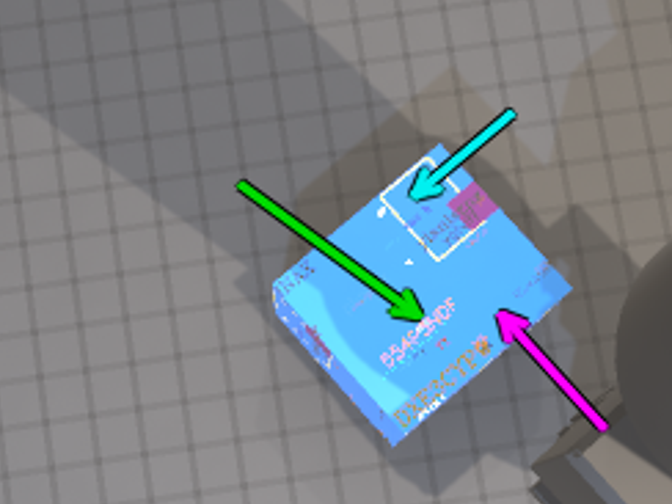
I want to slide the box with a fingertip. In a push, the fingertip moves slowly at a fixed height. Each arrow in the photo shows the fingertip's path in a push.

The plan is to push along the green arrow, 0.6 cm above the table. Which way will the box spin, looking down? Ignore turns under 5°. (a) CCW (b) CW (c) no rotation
c

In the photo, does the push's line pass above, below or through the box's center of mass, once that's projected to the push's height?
Through it

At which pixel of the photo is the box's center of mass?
[415, 301]

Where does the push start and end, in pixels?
From [241, 185] to [417, 315]
